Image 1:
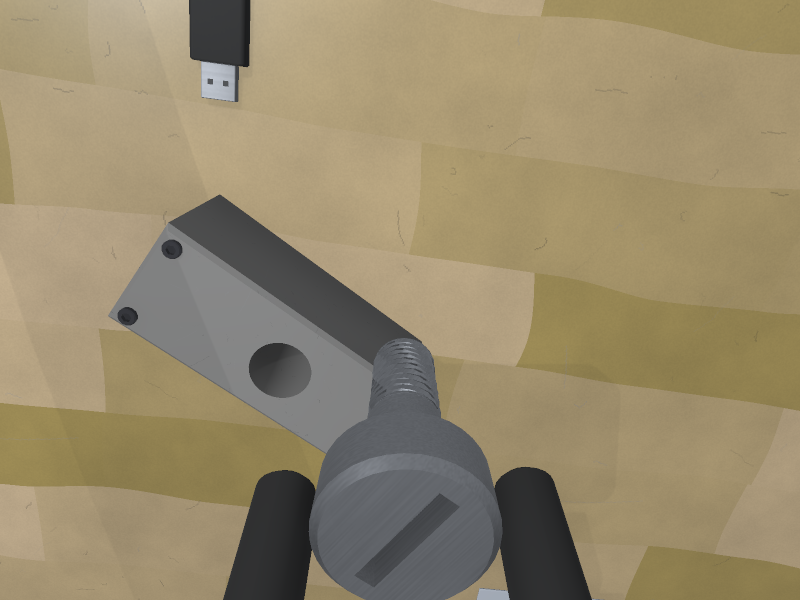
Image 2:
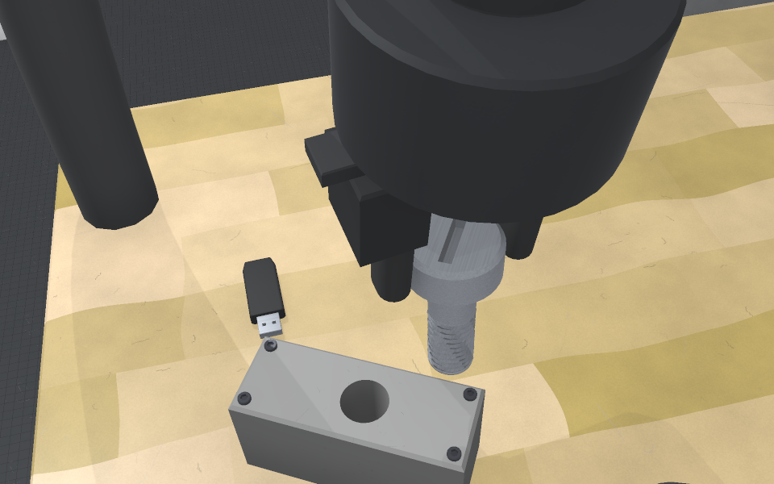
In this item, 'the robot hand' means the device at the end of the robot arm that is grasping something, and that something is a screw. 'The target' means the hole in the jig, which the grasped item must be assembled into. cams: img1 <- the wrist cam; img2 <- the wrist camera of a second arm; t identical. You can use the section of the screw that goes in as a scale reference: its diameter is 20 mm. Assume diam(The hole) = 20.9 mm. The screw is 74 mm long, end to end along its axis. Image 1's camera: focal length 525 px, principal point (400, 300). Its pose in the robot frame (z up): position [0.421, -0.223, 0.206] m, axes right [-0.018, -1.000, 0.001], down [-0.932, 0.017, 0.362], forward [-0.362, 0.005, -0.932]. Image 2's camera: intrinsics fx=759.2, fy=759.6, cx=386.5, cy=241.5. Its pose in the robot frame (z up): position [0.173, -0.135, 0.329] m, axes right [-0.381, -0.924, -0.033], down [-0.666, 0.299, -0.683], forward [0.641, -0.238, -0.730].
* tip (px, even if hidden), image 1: (403, 364)
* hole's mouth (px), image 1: (280, 371)
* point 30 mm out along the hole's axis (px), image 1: (257, 423)
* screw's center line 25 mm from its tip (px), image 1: (404, 405)
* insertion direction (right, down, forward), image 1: [0.00, -0.36, 0.93]
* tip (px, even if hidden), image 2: (450, 357)
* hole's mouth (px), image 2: (364, 400)
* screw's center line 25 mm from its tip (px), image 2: (451, 321)
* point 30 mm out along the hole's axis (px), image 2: (360, 360)
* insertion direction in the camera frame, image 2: [0.03, 0.68, 0.73]
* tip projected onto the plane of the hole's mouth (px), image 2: (450, 361)
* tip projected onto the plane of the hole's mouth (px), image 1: (403, 359)
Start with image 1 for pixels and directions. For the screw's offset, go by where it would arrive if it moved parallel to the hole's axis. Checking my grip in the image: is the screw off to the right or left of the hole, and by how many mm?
Right, 39.3 mm
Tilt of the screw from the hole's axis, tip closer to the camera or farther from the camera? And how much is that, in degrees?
1° farther
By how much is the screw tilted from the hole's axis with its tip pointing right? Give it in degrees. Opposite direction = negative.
0
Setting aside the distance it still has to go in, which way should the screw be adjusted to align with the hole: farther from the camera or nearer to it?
Farther
